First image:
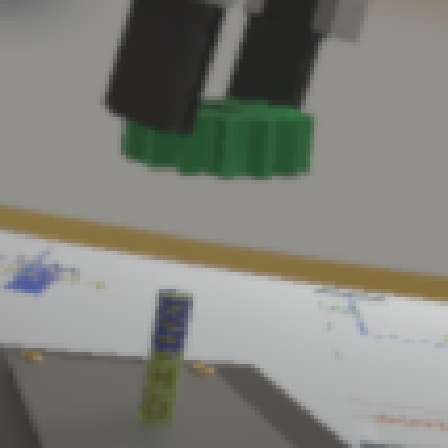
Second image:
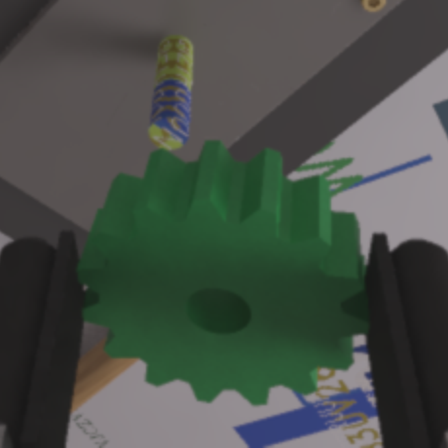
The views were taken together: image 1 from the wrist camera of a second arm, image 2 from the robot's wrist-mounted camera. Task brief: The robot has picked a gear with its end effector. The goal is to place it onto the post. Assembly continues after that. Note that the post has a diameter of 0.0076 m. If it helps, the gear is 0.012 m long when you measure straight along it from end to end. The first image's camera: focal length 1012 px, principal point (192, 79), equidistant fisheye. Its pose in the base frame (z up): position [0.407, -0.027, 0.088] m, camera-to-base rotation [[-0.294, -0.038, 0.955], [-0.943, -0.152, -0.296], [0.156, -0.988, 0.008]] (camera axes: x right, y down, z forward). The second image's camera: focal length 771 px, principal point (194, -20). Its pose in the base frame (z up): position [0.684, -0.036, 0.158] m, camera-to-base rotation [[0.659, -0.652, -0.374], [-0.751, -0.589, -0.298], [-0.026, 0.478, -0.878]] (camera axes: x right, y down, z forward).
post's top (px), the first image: (176, 293)
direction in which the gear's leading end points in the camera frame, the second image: [0.14, -0.46, 0.87]
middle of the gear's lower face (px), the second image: (227, 246)
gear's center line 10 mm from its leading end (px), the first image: (219, 116)

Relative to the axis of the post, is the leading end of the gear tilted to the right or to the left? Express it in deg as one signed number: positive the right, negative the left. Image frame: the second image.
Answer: 7

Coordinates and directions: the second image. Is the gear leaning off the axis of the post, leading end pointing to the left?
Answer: no
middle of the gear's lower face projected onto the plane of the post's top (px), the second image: (225, 128)

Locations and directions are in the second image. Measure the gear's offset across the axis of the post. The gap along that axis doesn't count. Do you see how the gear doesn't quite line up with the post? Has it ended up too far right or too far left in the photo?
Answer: It's ended up too far right.
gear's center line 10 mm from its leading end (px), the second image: (219, 300)
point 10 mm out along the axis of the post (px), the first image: (183, 247)
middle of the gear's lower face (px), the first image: (215, 161)
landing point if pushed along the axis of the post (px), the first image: (195, 287)
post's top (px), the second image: (168, 134)
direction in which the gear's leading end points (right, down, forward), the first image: [-0.09, 0.99, 0.09]

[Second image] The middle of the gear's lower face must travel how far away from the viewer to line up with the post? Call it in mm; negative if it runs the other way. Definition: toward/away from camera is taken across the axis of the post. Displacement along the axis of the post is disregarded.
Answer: 1.9

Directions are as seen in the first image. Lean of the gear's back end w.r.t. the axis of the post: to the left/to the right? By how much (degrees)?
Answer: left, 4°

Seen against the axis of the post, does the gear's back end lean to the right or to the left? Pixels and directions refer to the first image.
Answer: left
